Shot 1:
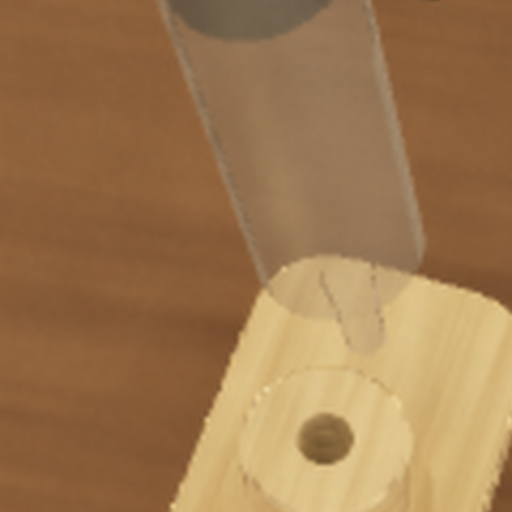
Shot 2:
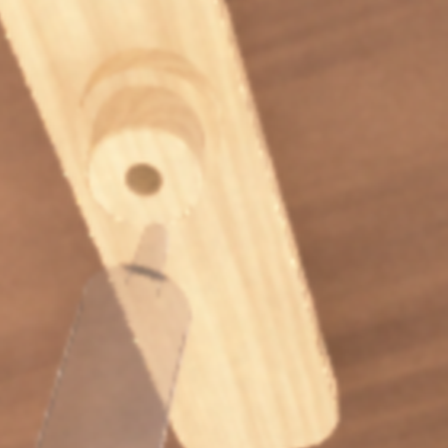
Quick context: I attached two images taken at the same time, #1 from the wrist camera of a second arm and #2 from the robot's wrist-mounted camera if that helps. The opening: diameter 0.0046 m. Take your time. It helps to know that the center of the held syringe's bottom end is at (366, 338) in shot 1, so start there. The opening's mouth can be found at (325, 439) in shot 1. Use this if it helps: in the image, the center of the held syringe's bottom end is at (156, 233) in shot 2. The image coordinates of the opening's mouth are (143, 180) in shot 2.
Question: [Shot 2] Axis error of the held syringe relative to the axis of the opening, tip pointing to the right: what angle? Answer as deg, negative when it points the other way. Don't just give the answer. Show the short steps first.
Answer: Tip at (156, 233)
20 mm back along its center line: (123, 360)
If it were straight, that would be at (144, 349)
The difference has a component of 20.4 px to the left
At about 10.21 px/mm, that's 20.4 / 10.21 = 2.0 mm
Its rear end leans asin(2.0 / 20) = 6° that way, so its tip points to the right
Answer: 6
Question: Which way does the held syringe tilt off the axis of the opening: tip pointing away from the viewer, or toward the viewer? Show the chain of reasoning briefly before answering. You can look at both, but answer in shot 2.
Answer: Tip at (156, 233)
20 mm back along its center line: (123, 360)
If it were straight, that would be at (144, 349)
The difference has a component of 15.4 px away from the viewer
At about 7.84 px/mm, that's 15.4 / 7.84 = 2.0 mm
Its rear end leans asin(2.0 / 20) = 6° that way, so its tip points toward the viewer
Answer: Toward
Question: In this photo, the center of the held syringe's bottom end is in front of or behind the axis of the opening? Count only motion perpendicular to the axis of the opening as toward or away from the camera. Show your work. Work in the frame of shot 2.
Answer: Shot 2: tip at (156, 233), opening at (143, 180)
Shot 1: tip at (366, 338), opening at (325, 439)
Let g be the gap along the axis, d the offset away from shot 2's camera, and s the offset to the right in shot 2
s ≈ 2.1 mm
In shot 2 it looks 5.4 mm out along the axis: 0.53 g + 0.85 d - 0.01 s = 5.4
In shot 1 it looks 7.1 mm out along the axis: 0.46 g - 0.62 d - 0.63 s = 7.1
Solving: g = 14.6 mm, d = -2.7 mm
Answer: In front
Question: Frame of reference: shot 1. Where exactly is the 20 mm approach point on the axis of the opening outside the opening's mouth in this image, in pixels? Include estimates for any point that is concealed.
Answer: (317, 305)
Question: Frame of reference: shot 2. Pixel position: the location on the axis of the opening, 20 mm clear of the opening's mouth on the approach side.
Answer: (131, 280)
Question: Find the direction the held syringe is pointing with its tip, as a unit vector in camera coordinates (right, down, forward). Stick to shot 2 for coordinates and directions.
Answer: [0.08, -0.77, 0.63]
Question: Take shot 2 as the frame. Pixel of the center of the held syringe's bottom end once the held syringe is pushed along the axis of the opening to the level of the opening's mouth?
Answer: (164, 163)
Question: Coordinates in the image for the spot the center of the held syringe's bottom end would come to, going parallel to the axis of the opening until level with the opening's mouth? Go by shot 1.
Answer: (367, 432)
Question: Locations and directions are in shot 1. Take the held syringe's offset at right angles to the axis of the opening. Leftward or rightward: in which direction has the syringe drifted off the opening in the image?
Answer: Rightward
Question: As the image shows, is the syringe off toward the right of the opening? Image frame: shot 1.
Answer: Yes
